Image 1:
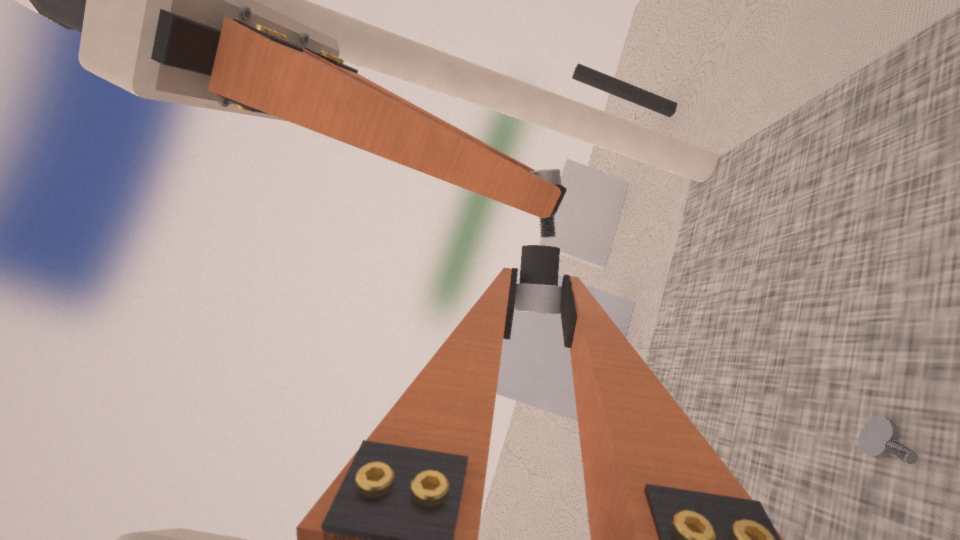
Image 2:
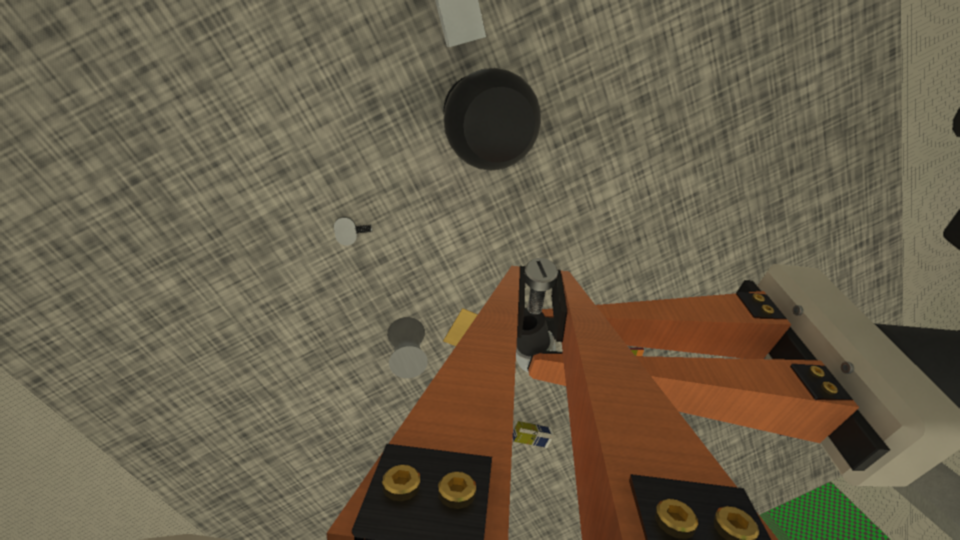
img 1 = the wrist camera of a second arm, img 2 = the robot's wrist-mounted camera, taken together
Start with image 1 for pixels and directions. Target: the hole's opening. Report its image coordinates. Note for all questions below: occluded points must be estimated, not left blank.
(540, 247)
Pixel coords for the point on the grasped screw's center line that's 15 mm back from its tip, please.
(545, 195)
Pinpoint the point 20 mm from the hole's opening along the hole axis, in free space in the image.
(544, 194)
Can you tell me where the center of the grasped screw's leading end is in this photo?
(548, 236)
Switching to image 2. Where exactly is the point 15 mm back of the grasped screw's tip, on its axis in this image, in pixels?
(538, 284)
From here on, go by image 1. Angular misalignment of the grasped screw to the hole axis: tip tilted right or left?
Right
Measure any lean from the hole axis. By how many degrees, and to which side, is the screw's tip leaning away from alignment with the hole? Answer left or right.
7 degrees, right
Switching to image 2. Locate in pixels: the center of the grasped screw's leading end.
(534, 308)
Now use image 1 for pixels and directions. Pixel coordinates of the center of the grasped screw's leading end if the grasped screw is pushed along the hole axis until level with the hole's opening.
(547, 246)
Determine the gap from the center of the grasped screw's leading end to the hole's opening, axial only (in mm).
3.6
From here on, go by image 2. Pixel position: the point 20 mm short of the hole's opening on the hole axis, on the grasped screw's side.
(518, 285)
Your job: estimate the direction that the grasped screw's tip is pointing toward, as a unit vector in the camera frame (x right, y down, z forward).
[-0.01, 0.64, 0.77]
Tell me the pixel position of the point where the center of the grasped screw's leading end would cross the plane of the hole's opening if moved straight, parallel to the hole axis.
(536, 314)
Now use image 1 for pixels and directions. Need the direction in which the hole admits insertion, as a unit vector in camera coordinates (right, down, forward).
[-0.07, 1.00, -0.06]
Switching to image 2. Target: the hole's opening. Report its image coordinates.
(527, 320)
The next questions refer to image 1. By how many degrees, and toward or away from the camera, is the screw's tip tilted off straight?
14 degrees, away from the camera.
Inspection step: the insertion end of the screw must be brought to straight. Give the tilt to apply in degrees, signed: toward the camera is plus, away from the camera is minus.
14°
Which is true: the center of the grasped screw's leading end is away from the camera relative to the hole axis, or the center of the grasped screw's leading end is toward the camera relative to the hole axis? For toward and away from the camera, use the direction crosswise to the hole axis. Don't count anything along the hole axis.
Toward
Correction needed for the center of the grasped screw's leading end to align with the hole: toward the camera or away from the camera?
Away
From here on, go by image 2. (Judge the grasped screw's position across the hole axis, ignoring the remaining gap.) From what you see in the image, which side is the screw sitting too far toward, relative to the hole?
The right
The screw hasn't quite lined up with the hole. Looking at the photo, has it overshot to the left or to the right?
It has overshot to the right.
